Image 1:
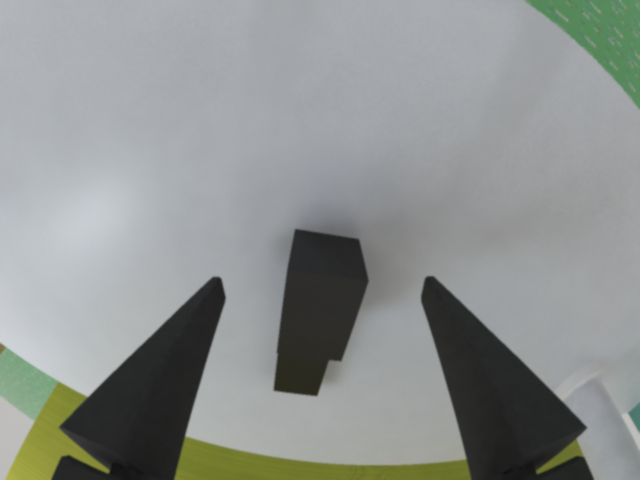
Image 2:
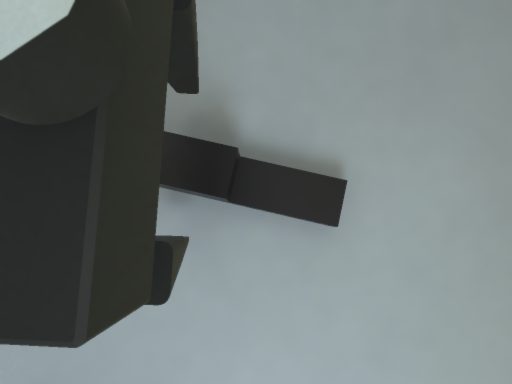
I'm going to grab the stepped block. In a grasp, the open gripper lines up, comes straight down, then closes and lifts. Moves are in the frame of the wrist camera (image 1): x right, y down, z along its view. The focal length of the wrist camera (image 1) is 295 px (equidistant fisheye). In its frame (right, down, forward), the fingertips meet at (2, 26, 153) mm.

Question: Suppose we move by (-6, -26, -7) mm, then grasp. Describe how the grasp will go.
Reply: It slips out as the fingers close.

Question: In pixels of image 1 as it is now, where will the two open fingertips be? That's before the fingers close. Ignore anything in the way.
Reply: (207, 239) and (416, 238)

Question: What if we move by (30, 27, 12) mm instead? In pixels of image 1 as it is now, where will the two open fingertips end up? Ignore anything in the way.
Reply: (281, 331) and (457, 325)
